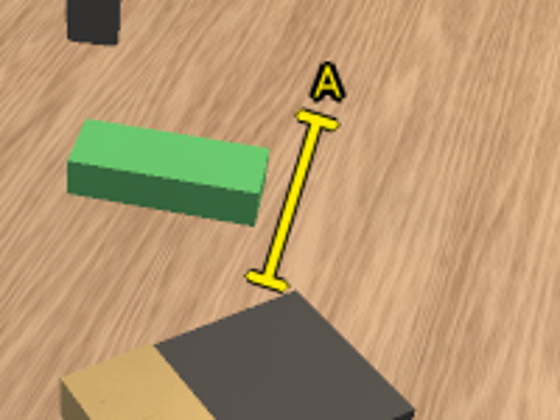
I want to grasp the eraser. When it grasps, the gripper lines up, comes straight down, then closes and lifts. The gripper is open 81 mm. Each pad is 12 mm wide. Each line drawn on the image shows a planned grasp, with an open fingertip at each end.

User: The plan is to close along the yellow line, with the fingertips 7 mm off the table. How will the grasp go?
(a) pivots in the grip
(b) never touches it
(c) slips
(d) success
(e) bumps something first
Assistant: b
